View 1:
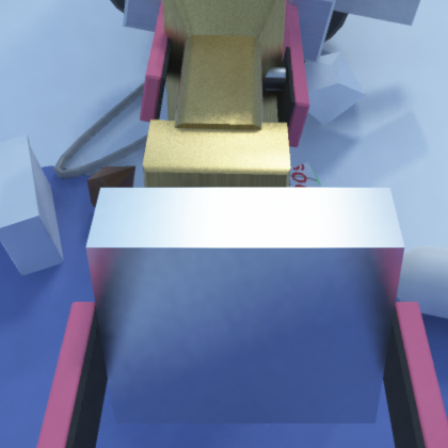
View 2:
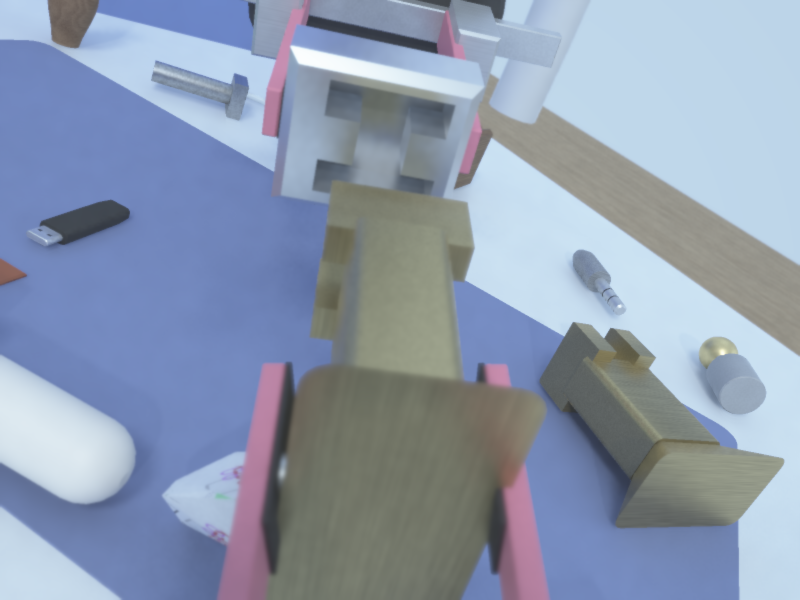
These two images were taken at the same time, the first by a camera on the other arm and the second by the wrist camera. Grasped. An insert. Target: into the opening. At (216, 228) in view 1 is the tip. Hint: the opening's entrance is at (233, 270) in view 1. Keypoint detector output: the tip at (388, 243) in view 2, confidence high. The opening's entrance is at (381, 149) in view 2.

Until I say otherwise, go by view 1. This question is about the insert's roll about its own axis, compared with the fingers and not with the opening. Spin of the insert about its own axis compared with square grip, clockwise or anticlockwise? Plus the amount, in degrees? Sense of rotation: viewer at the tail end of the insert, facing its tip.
clockwise, 10°
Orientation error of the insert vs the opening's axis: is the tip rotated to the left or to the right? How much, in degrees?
0°
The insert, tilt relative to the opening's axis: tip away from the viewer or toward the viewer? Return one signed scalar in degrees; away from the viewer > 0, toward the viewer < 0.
0
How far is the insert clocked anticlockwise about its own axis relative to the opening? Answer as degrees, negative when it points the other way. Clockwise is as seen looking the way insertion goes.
1
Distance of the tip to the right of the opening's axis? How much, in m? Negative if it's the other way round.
-0.003
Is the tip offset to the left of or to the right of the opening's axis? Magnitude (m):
left, 0.003 m
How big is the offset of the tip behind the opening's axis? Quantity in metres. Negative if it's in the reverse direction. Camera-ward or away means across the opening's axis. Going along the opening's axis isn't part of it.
0.010
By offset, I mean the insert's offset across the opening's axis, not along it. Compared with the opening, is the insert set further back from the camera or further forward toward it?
Further back
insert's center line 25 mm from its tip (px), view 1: (219, 160)
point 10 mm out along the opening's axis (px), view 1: (234, 233)
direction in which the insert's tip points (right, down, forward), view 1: [0.00, 0.63, -0.77]
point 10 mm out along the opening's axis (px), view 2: (380, 170)
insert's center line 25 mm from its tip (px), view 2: (388, 316)
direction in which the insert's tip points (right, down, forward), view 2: [-0.01, -0.62, 0.78]
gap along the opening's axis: 0.024 m
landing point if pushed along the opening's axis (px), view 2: (388, 188)
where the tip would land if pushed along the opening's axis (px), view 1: (212, 312)
